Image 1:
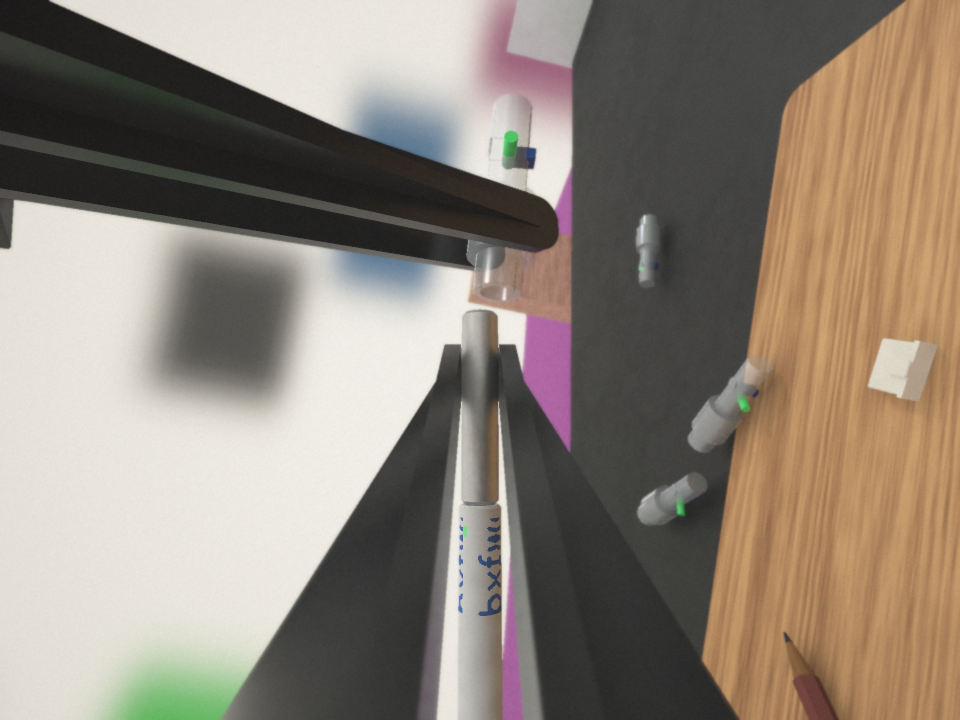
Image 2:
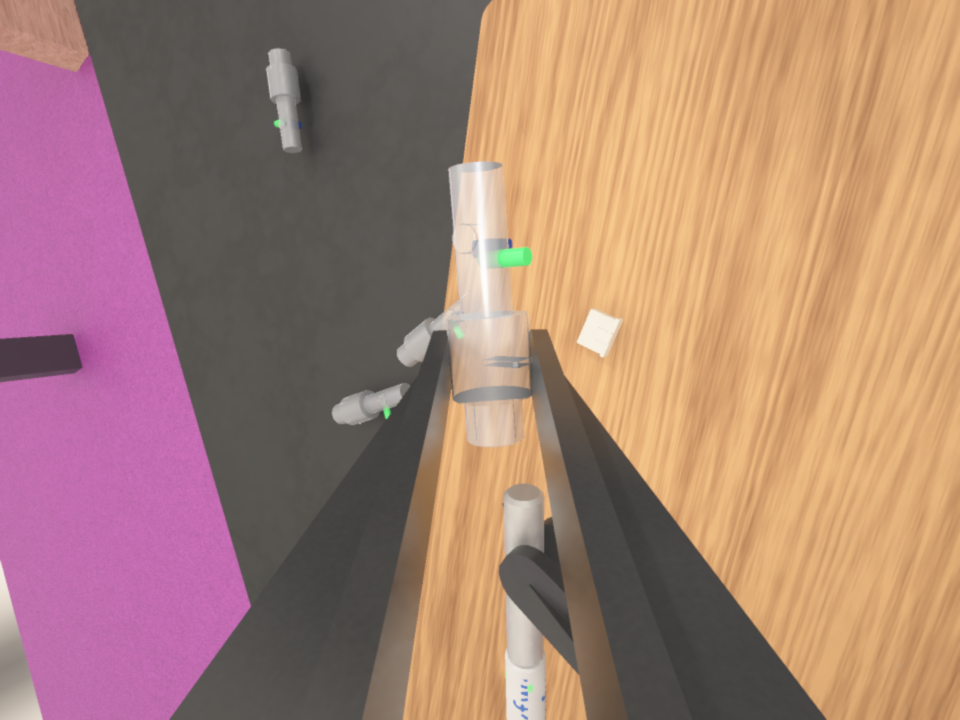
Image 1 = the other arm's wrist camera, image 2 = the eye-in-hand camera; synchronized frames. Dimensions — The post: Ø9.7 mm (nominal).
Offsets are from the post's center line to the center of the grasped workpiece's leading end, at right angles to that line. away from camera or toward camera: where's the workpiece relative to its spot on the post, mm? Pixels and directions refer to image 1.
away from camera, 12 mm
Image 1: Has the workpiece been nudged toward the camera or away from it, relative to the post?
Away from it
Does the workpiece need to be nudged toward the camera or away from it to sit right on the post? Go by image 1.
Toward it
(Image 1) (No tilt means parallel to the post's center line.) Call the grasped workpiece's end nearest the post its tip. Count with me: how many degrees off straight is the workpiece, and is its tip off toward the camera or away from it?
7.2 degrees, toward the camera.
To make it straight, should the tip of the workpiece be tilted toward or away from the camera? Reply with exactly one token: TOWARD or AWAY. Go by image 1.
AWAY
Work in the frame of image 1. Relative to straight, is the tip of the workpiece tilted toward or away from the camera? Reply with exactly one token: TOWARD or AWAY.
TOWARD
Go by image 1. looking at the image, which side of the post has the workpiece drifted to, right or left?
right
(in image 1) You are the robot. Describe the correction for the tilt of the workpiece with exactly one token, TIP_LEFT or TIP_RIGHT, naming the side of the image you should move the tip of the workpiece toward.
TIP_RIGHT
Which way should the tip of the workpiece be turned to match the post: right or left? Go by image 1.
Right
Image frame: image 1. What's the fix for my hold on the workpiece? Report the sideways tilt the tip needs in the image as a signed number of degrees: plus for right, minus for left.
4.9°
